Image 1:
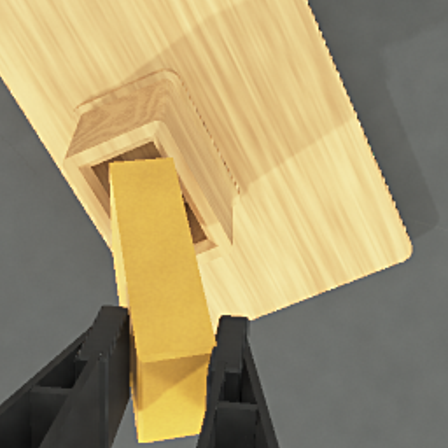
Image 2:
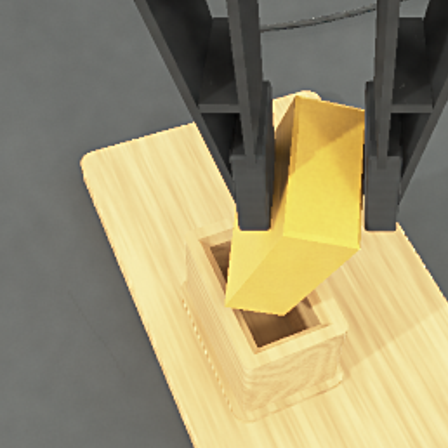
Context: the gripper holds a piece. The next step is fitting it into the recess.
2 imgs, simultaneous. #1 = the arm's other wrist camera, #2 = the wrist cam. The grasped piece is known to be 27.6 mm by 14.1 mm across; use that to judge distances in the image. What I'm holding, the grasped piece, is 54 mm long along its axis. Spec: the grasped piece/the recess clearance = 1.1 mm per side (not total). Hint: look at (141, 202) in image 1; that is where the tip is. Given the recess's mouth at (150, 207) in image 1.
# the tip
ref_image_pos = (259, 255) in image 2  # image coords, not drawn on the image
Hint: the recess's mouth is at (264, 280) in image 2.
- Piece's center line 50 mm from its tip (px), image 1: (173, 382)
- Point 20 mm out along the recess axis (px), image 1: (142, 253)
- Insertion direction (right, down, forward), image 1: [-0.06, -0.44, 0.89]
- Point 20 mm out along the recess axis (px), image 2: (268, 234)
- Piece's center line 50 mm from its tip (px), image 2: (322, 176)
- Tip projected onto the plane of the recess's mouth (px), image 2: (258, 265)
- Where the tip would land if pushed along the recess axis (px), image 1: (142, 193)

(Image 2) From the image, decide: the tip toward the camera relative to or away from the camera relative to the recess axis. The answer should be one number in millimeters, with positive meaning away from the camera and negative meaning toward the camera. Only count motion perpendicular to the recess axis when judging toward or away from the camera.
+4

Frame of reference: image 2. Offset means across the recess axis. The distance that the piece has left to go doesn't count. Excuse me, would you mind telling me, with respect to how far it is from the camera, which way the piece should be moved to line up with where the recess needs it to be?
Nearer the camera

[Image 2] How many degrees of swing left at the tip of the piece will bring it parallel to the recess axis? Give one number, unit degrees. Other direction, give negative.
-12

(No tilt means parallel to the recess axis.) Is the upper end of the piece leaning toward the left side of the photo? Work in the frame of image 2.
No

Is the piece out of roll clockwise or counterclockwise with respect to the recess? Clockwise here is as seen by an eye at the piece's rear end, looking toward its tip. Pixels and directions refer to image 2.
Clockwise

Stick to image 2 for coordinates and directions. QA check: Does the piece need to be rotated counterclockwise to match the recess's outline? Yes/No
Yes

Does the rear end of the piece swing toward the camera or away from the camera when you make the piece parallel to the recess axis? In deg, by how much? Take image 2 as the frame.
Away, 14°

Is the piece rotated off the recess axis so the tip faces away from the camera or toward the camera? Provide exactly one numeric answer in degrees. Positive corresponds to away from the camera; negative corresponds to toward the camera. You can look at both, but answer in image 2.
+14

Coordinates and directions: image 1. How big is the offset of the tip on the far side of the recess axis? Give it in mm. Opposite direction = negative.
-4

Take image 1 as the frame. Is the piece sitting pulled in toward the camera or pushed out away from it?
Pulled in toward the camera, 4 mm.
